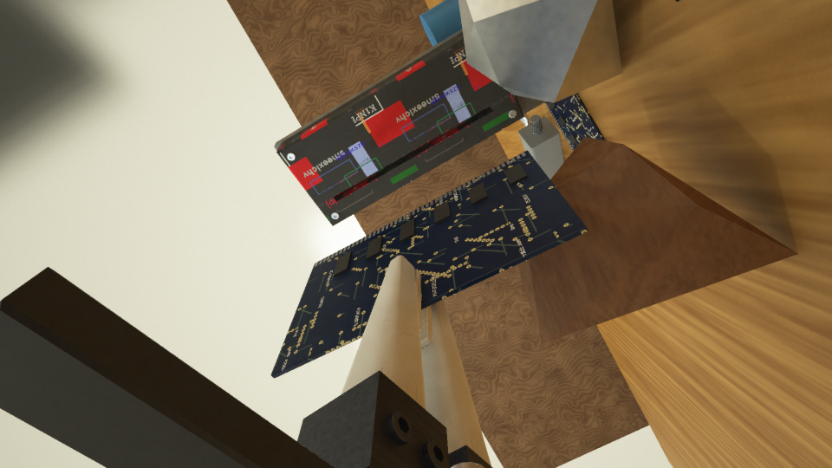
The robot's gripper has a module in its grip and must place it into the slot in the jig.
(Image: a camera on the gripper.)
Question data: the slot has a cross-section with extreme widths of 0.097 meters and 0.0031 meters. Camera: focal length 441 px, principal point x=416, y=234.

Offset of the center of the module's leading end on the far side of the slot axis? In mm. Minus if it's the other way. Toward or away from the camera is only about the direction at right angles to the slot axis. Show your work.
Leading end at x=415, y=211, slot at x=411, y=154
Gap along the axis ≈ 71.6 mm
Pushed straight in, it lands at x=397, y=153
Its miss has a component of 6.1 px nearer to the camera
Scale that way ≈ 1.8 px/mm
Offset = 6.1 / 1.8 = 3.4 mm
Answer: -3.4

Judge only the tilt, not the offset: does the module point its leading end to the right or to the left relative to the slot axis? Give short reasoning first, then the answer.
Leading end at x=415, y=211
30 mm back along its center line: x=415, y=249
If it were straight, that would be at x=427, y=250
The difference has a component of 11.1 px to the left
At about 3.02 px/mm, that's 11.1 / 3.02 = 3.7 mm
Its tail end leans asin(3.7 / 30) = 7° that way, so its leading end points to the right
Answer: right

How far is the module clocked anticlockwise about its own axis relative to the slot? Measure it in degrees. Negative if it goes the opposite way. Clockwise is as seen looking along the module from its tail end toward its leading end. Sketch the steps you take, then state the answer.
Across its leading end, its midline runs from x=320, y=261 to x=521, y=155
Matched to the slot, that would run from x=319, y=259 to x=523, y=157
So it's rolled about 1° anticlockwise
Answer: 1

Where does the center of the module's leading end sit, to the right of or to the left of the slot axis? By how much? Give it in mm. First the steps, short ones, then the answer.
Leading end at x=415, y=211, slot at x=411, y=154
Gap along the axis ≈ 71.6 mm
Pushed straight in, it lands at x=397, y=153
Its miss has a component of 13.3 px to the left
Scale that way ≈ 1.88 px/mm
Offset = 13.3 / 1.88 = 7.1 mm
Answer: left, 7.1 mm

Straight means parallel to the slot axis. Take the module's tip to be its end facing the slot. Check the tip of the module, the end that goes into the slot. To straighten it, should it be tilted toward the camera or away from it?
Toward the camera

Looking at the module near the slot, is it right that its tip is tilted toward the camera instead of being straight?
No

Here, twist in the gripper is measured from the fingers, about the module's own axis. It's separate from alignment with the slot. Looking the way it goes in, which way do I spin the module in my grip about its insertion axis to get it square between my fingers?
Counterclockwise

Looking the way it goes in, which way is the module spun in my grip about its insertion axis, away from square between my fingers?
Clockwise
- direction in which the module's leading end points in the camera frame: [0.00, -0.46, 0.89]
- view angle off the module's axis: 25°
